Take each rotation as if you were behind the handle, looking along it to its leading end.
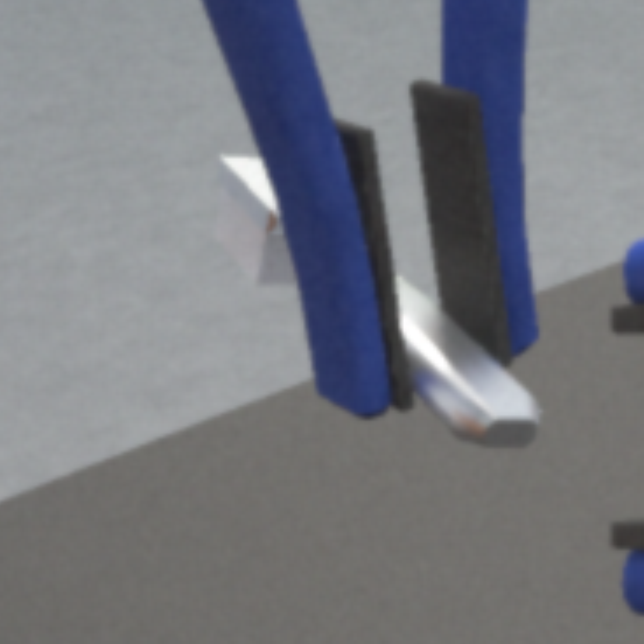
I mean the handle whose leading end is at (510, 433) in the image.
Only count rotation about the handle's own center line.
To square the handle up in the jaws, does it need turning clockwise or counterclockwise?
Clockwise
